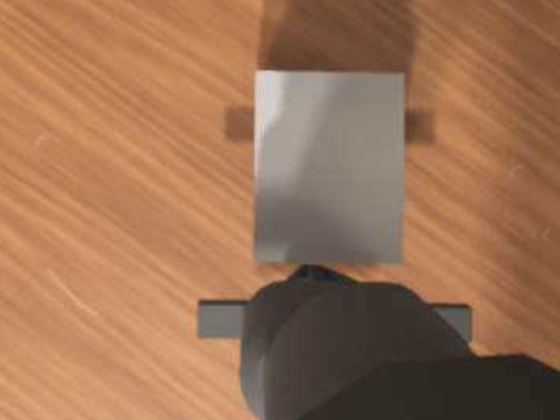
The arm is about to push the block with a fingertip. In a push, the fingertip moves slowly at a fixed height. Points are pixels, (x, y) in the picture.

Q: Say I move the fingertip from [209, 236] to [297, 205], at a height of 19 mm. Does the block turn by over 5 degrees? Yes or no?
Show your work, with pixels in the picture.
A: In the picture, it goes mostly right.
The center of mass is at [319, 163]. Projected to the push's height, it's at [315, 162].
The push's line passes below the center of mass.
Pushing right, below the center of mass, turns it counterclockwise.
Answer: Yes
